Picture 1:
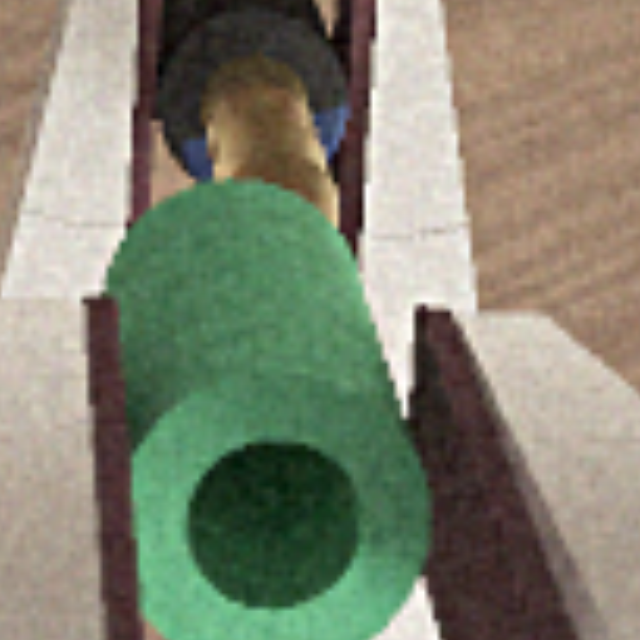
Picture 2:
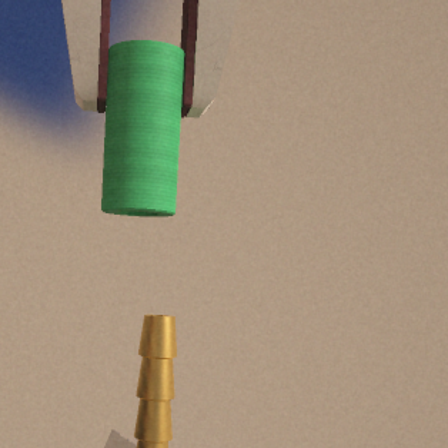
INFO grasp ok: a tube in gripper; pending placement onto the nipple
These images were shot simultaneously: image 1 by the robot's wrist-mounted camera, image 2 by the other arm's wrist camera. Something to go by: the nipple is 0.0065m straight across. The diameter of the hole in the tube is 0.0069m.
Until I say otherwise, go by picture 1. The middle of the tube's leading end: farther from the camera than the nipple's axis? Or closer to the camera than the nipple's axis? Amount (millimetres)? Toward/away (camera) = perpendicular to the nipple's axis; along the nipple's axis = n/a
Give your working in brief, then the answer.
Picture 1: leading end at (231, 305), nipple at (290, 248)
Picture 2: leading end at (138, 213), nipple at (159, 315)
Let g be the gap along the axis, d the offset away from picture 1's camera, and s the offset to the right in picture 1
s ≈ -3.5 mm
In picture 1 it looks 1.8 mm out along the axis: 0.32 g + 0.95 d + 0.03 s = 1.8
In picture 2 it looks 16.7 mm out along the axis: 1.0 g - 0.05 d + 0.02 s = 16.7
Solving: g = 16.6 mm, d = -3.6 mm
Answer: 3.6 mm closer

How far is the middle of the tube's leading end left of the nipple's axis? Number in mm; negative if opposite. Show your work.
Leading end at (231, 305), nipple at (290, 248)
Gap along the axis ≈ 16.6 mm
Pushed straight on, it lands at (211, 200)
Its miss has a component of 66.0 px left
Scale that way ≈ 19.08 px/mm
Offset = 66.0 / 19.08 = 3.5 mm
Answer: 3.5

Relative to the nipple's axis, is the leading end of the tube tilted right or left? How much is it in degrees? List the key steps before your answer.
Leading end at (231, 305)
20 mm back along its center line: (262, 468)
If it were straight, that would be at (262, 467)
The difference has a component of 0.4 px right
At about 24.55 px/mm, that's 0.4 / 24.55 = 0.0 mm
Its rear end leans asin(0.0 / 20) = 0° that way
Answer: 0 degrees
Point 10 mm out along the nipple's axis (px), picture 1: (306, 311)
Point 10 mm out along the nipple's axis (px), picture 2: (163, 254)
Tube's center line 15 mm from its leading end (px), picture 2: (142, 120)
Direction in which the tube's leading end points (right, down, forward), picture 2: [-0.05, 0.99, 0.09]
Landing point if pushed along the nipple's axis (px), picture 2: (133, 313)

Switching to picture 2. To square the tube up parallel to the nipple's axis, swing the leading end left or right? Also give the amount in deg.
0 degrees
